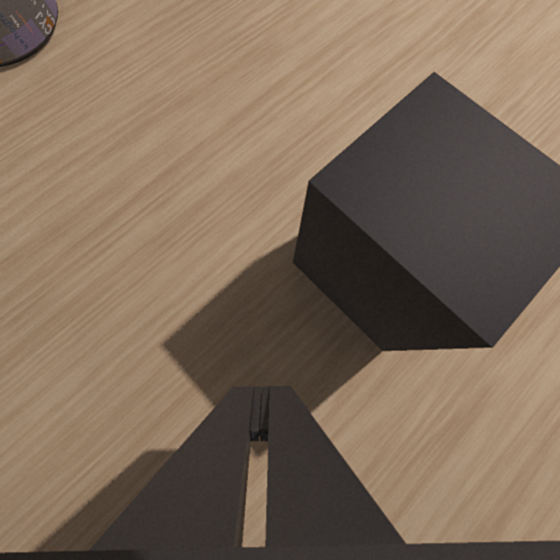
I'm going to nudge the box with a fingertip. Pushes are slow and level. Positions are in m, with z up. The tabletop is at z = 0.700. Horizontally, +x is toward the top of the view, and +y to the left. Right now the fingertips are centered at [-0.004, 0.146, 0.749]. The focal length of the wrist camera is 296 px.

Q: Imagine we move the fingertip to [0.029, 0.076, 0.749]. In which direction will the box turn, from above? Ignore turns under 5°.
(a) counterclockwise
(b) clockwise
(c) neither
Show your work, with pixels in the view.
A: The push goes from [261, 391] to [472, 287].
In the view, it goes mostly right.
The center of mass is at [402, 242]. Projected to the push's height, it's at [417, 229].
The push's line passes below the center of mass.
Pushing right, below the center of mass, turns it counterclockwise.
Answer: a
